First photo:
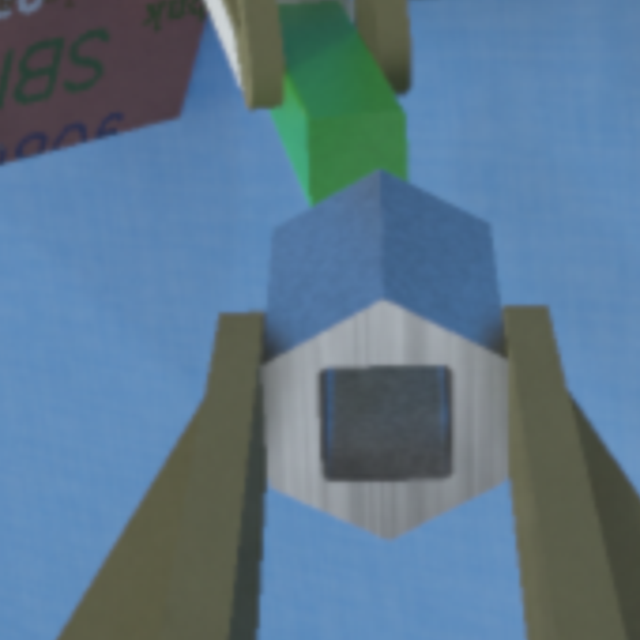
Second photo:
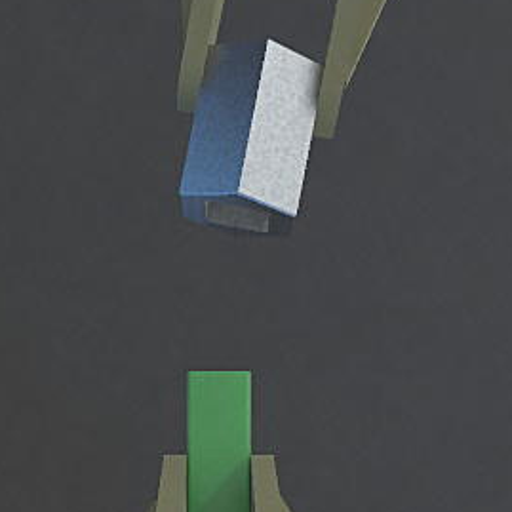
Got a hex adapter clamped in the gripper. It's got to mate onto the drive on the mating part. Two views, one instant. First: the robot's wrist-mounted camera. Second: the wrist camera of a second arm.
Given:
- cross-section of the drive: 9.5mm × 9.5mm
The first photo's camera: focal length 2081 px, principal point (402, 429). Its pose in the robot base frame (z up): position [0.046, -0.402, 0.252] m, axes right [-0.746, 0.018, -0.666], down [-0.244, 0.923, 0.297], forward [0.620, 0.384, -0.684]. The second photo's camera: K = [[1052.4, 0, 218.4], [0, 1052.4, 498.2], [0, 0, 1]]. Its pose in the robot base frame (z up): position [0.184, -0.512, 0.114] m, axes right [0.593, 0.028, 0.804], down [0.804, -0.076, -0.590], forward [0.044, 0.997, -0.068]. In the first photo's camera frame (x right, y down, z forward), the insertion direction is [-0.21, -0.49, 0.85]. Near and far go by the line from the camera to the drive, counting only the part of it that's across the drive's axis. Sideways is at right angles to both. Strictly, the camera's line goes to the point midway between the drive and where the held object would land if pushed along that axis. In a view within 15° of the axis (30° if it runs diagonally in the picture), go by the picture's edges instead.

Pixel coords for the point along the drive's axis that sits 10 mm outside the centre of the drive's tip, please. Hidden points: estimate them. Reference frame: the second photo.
(218, 312)
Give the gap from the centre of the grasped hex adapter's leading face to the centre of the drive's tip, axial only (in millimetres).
25.0 mm
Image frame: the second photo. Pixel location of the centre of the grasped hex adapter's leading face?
(236, 217)
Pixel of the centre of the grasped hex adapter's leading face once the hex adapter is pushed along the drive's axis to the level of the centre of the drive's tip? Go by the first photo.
(329, 166)
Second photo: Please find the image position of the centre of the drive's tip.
(218, 377)
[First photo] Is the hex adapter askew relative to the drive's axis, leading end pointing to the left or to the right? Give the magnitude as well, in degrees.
Right, 10 deg
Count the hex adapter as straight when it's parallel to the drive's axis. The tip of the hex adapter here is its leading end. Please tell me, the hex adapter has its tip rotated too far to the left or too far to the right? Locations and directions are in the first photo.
Too far to the right.
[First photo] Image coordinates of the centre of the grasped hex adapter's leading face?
(383, 281)
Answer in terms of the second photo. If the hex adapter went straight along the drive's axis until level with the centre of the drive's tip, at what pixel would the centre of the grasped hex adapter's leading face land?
(236, 377)
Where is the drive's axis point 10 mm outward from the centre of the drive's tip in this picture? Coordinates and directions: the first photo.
(379, 204)
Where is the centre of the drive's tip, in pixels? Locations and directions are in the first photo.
(358, 161)
